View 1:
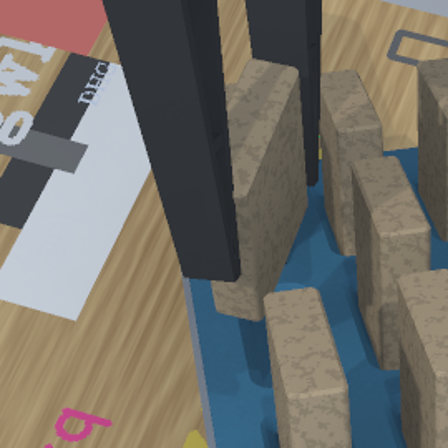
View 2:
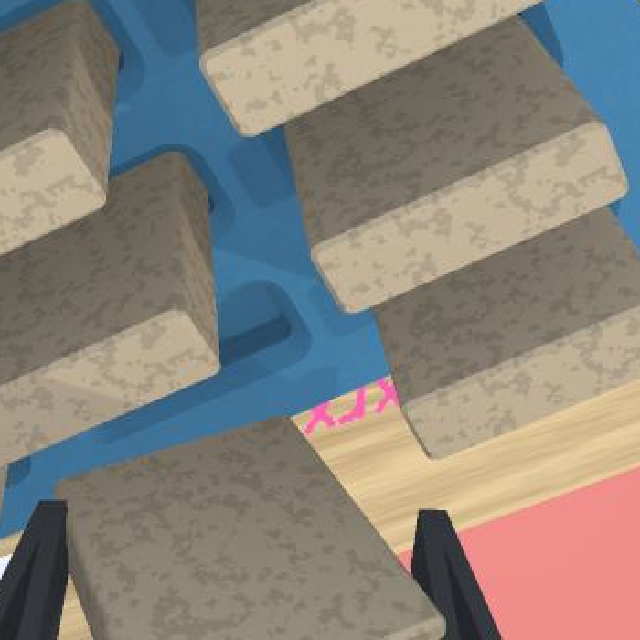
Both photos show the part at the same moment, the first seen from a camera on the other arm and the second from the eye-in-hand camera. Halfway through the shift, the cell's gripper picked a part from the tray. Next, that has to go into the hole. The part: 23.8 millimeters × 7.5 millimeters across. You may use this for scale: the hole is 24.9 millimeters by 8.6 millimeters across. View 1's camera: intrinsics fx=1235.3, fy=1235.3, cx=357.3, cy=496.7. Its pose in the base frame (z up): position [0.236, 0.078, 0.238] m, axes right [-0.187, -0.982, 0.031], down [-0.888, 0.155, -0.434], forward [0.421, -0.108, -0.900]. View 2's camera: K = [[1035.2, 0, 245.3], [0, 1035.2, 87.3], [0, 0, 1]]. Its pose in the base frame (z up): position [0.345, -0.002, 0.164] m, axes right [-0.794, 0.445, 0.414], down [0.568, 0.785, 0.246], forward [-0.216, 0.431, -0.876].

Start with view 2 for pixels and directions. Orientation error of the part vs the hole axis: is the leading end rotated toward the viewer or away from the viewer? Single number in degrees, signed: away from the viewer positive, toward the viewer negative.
8

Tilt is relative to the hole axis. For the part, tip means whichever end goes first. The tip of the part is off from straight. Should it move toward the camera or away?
toward

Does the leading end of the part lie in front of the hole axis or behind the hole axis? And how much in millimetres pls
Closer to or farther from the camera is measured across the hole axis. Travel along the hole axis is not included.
1.7 mm behind

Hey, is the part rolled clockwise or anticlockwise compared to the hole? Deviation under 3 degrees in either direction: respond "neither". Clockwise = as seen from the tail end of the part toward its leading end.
Clockwise

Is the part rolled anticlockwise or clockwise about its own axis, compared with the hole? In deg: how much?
27 degrees clockwise

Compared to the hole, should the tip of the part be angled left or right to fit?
Right.

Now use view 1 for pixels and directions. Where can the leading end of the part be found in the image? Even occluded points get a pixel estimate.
[263, 256]

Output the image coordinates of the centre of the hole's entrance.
[280, 332]

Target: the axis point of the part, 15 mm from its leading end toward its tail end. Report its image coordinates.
[254, 189]

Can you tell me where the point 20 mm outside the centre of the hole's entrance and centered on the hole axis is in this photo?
[268, 219]

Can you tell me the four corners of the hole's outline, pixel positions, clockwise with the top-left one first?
[244, 294], [295, 287], [320, 373], [263, 381]

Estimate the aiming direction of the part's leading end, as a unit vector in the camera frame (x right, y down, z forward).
[0.01, 0.46, 0.89]

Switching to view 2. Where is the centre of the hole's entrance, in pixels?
[176, 365]

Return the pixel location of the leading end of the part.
[176, 475]

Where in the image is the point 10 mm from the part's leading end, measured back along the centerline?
[216, 546]

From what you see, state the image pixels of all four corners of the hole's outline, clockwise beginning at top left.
[53, 383], [263, 290], [298, 346], [94, 435]

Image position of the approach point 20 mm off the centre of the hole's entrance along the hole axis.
[178, 519]

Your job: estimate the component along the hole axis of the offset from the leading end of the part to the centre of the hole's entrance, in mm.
13.4

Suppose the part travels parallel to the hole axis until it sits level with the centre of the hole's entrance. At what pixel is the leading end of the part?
[175, 377]

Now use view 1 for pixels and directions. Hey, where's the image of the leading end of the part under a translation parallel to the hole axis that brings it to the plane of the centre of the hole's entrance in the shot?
[271, 330]

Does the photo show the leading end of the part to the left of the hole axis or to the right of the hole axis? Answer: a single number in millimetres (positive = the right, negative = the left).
-1.5
